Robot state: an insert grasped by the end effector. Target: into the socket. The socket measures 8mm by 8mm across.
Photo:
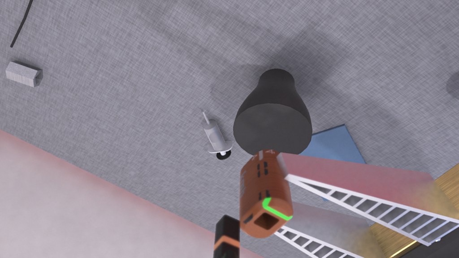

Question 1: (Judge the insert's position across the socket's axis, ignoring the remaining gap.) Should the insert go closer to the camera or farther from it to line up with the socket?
Farther
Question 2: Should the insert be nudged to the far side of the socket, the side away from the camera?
Yes
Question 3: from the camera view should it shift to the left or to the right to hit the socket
to the right
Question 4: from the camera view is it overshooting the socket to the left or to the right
to the left
